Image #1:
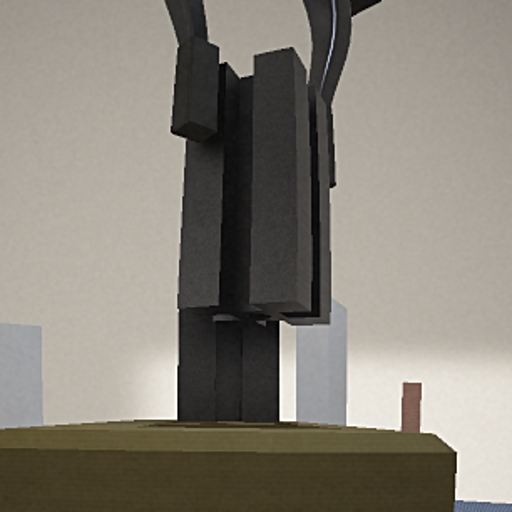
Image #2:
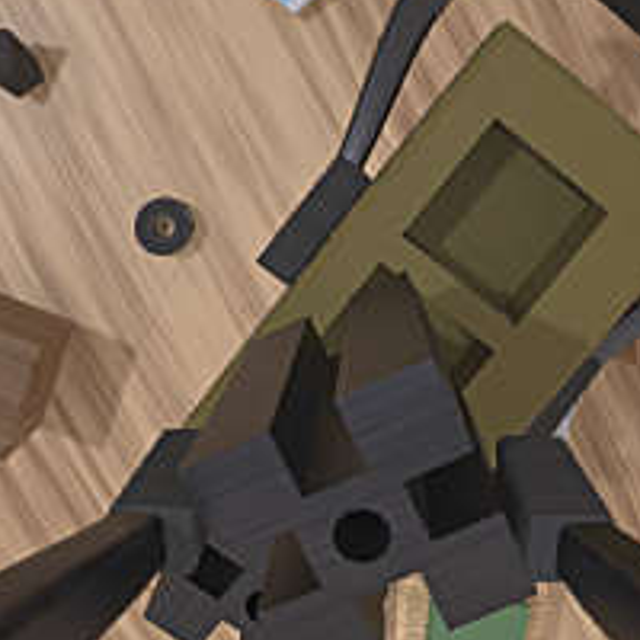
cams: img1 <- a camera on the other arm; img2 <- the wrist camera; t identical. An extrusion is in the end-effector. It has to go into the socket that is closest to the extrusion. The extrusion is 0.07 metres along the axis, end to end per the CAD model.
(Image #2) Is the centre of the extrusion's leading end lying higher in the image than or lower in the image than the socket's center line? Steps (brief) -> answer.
Leading end at (364, 381), socket at (392, 363)
Gap along the axis ≈ 27.0 mm
Pushed straight in, it lands at (364, 345)
Its miss has a component of 18.2 px toward the top of the picture
Scale that way ≈ 4.72 px/mm
Offset = 18.2 / 4.72 = 3.9 mm
Answer: Higher

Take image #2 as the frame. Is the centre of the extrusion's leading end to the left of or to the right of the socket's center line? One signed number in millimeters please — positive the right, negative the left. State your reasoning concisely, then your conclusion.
Leading end at (364, 381), socket at (392, 363)
Gap along the axis ≈ 27.0 mm
Pushed straight in, it lands at (364, 345)
Its miss has a component of 28.5 px to the left
Scale that way ≈ 4.86 px/mm
Offset = 28.5 / 4.86 = 5.9 mm
Answer: -5.9

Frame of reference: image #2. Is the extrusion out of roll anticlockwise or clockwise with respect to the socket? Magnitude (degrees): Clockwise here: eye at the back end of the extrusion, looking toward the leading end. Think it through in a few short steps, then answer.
Across its leading end, its midline runs from (289, 415) to (441, 346)
Matched to the socket, that would run from (313, 443) to (417, 315)
So it's rolled about 27° clockwise
Answer: Clockwise, 27°

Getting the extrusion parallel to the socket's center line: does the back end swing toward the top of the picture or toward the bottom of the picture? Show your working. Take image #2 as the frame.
Leading end at (364, 381)
50 mm back along its center line: (363, 475)
If it were straight, that would be at (367, 485)
The difference has a component of 10.3 px toward the top of the picture
At about 7.23 px/mm, that's 10.3 / 7.23 = 1.4 mm
Its back end leans asin(1.4 / 50) = 2° that way, so its leading end points toward the bottom of the picture
Answer: Down

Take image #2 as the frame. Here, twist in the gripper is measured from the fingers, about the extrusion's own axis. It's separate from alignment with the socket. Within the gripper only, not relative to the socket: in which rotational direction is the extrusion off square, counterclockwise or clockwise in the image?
Counterclockwise

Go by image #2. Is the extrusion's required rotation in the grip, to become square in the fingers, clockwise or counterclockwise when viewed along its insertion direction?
Clockwise

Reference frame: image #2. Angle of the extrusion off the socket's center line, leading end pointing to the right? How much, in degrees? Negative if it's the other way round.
1

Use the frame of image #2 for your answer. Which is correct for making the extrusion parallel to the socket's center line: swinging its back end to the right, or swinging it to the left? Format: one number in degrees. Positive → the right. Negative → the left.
1

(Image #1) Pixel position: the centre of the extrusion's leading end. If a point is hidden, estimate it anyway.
(258, 316)

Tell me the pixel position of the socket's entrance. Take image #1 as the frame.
(230, 422)

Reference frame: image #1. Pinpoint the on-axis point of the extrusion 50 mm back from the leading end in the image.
(261, 142)

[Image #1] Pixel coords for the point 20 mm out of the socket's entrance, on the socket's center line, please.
(230, 342)

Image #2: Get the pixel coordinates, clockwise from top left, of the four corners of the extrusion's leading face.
(252, 341), (406, 269), (475, 420), (325, 486)

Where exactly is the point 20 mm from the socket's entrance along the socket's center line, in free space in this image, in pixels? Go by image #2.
(396, 390)

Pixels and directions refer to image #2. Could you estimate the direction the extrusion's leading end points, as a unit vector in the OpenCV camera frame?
[0.02, -0.21, 0.98]

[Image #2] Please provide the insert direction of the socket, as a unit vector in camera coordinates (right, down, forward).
[0.01, -0.24, 0.97]

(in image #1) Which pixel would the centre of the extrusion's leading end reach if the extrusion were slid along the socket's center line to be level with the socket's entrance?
(258, 423)

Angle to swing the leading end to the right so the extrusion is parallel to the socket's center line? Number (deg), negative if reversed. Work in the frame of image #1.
2

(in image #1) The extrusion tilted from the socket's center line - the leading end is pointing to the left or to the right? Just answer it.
Left
